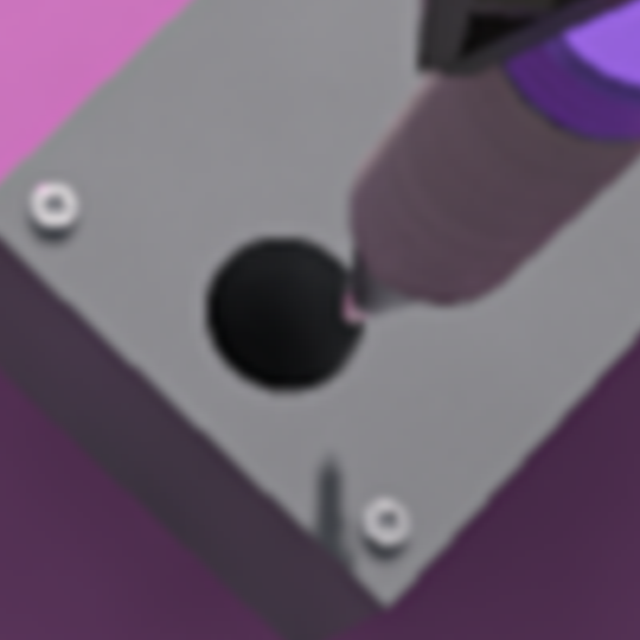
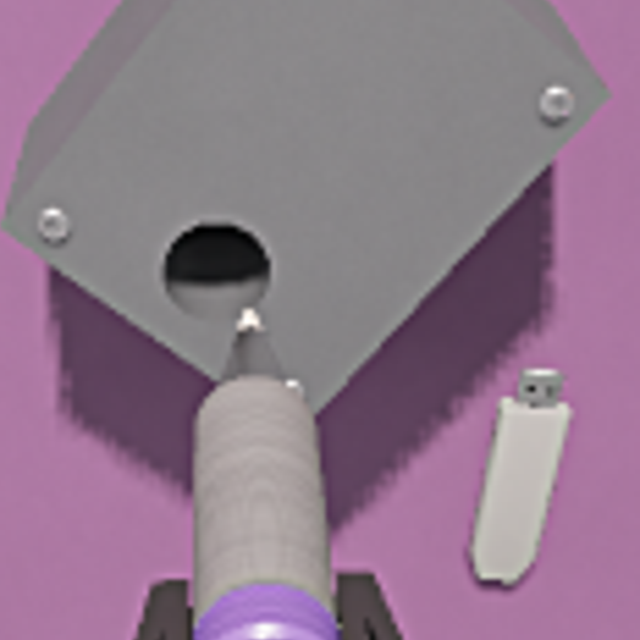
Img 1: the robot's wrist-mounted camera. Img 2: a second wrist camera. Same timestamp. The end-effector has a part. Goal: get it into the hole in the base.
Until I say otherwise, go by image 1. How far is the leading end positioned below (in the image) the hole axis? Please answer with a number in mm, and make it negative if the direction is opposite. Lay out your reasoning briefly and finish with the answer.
Leading end at [351, 313], hole at [284, 313]
Gap along the axis ≈ 10.1 mm
Pushed straight in, it lands at [330, 338]
Its miss has a component of 21.8 px toward the bottom of the picture
Scale that way ≈ 10.15 px/mm
Offset = 21.8 / 10.15 = 2.1 mm
=> 2.1
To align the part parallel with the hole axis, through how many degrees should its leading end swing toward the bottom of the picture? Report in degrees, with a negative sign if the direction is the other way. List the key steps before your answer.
Leading end at [351, 313]
50 mm back along its center line: [491, 157]
If it were straight, that would be at [491, 157]
The difference has a component of 0.0 px toward the top of the picture
At about 12.92 px/mm, that's 0.0 / 12.92 = 0.0 mm
Its back end leans asin(0.0 / 50) = 0° that way
=> 0
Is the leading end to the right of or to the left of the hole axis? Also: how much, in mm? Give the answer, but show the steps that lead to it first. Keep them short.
Leading end at [351, 313], hole at [284, 313]
Gap along the axis ≈ 10.1 mm
Pushed straight in, it lands at [330, 338]
Its miss has a component of 45.7 px right
Scale that way ≈ 10.28 px/mm
Offset = 45.7 / 10.28 = 4.4 mm
=> Right, 4.4 mm
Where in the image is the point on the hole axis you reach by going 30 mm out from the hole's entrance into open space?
[348, 231]
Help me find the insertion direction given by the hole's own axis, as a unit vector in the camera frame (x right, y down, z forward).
[-0.24, 0.11, 0.96]
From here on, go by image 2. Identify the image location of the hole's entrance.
[216, 273]
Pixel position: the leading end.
[249, 314]
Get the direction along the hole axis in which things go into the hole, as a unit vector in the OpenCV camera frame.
[-0.04, -0.54, 0.84]
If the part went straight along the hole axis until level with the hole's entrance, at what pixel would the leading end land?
[248, 285]
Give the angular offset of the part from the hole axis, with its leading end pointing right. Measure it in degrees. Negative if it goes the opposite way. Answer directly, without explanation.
0
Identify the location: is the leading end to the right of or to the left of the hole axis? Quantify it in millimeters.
Right, 4.5 mm
